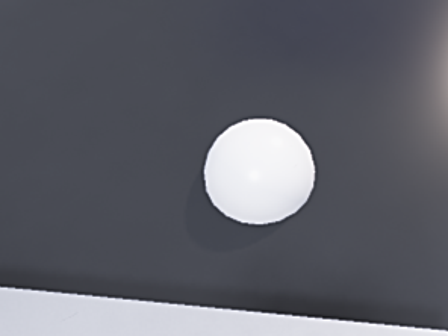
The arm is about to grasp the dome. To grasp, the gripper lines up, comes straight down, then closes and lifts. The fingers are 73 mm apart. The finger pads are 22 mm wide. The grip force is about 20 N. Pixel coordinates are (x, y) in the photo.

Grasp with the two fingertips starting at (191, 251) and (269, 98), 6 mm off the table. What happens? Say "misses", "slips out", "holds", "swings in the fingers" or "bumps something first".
holds
